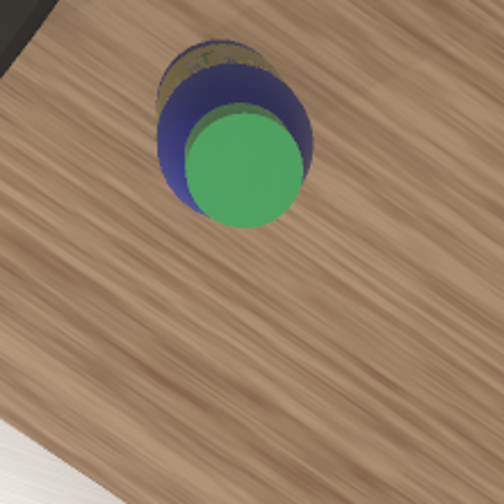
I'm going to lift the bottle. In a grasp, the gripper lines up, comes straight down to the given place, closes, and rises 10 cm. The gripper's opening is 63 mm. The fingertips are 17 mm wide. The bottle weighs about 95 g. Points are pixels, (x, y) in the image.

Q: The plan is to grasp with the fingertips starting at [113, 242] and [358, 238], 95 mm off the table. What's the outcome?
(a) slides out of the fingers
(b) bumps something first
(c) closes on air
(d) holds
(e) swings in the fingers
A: a
